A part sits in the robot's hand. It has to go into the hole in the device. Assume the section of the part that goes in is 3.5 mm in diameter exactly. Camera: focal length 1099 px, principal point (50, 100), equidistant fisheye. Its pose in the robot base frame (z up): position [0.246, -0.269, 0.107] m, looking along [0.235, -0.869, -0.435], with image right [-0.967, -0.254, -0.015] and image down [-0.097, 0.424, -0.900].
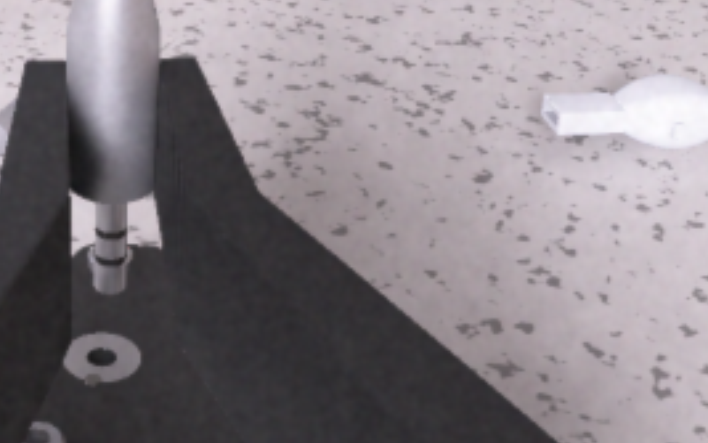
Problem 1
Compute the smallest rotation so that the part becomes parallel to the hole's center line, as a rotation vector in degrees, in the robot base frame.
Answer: [0, 0, 0]
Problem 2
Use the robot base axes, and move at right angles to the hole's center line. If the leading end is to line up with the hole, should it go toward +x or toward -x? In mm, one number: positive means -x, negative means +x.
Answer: -1.6
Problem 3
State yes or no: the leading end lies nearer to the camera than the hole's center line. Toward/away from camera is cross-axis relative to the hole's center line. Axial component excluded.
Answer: Yes
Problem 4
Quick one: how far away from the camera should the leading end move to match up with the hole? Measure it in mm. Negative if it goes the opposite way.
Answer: 3.7
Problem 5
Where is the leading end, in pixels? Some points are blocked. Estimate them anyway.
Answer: (110, 288)
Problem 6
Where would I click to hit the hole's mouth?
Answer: (101, 357)
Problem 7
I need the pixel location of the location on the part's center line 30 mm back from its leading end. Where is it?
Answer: (113, 42)
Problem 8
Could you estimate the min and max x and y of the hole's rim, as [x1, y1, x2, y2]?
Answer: [86, 348, 116, 367]
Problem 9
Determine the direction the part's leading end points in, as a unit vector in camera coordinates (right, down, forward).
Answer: [0.02, 0.90, 0.44]
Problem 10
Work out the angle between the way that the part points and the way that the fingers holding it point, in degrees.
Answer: 90°
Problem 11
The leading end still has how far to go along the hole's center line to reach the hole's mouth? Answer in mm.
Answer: 13.0 mm
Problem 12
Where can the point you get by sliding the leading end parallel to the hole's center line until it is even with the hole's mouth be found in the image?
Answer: (108, 376)
